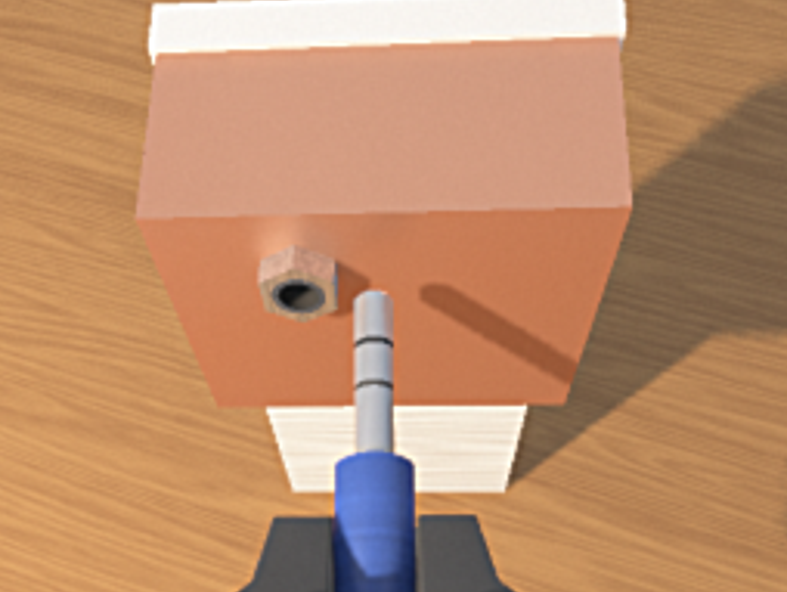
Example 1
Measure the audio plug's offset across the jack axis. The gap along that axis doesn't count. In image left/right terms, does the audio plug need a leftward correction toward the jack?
Yes
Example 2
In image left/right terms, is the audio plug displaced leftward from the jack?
No
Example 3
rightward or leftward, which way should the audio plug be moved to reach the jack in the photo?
leftward
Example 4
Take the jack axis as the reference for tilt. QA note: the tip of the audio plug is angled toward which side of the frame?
Left
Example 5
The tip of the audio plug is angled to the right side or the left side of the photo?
It is angled to the left side.
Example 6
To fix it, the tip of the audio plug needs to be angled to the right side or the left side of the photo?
It needs to be angled to the right side.
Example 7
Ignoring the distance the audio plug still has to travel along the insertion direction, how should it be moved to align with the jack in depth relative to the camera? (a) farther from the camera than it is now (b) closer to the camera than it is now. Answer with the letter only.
a
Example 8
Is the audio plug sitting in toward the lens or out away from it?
in
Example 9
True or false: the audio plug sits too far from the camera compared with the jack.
False
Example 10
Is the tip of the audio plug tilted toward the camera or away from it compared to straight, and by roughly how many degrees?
Toward the camera, 3°
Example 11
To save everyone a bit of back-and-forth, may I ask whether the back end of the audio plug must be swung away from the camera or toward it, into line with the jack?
Toward
